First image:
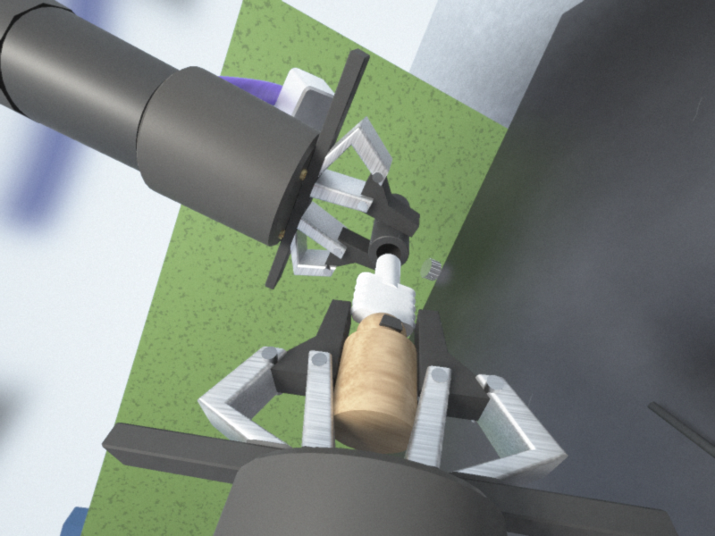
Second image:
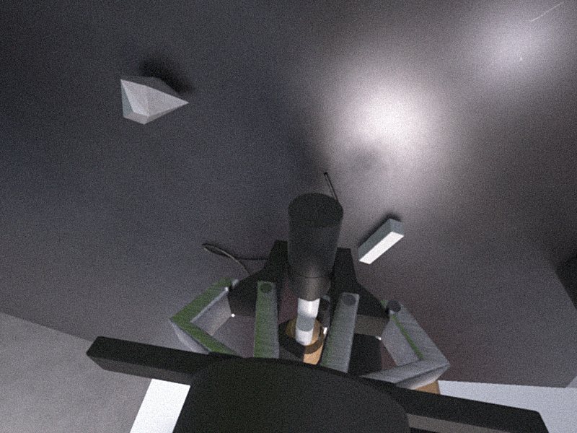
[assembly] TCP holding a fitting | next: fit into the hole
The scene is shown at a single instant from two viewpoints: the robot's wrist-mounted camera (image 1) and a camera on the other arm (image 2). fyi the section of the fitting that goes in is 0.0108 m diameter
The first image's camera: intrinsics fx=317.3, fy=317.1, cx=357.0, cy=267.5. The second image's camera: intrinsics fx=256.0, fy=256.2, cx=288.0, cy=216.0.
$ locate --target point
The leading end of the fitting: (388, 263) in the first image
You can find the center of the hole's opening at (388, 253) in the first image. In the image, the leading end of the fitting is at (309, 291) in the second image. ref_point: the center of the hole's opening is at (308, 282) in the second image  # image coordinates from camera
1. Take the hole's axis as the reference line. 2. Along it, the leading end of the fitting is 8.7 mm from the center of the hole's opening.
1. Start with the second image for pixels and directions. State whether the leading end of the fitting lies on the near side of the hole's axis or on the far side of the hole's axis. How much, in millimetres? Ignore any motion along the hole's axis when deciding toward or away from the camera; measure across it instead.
0 mm

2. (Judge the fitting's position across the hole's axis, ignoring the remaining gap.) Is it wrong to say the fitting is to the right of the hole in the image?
No

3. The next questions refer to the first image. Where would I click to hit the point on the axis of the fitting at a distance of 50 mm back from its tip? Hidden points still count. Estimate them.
(379, 354)

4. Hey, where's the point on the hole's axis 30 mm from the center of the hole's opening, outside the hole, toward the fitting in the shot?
(383, 296)

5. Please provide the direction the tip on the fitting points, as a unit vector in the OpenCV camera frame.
[0.14, -0.62, 0.78]

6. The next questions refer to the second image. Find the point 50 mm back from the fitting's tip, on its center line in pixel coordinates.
(304, 334)

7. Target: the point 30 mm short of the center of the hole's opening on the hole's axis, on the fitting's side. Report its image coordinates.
(305, 312)

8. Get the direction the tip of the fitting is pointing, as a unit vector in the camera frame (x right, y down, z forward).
[0.00, -0.73, -0.68]

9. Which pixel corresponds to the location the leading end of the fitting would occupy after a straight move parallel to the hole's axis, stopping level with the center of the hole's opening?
(310, 282)

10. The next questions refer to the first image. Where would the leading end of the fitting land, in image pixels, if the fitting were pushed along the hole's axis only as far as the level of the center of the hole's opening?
(389, 252)
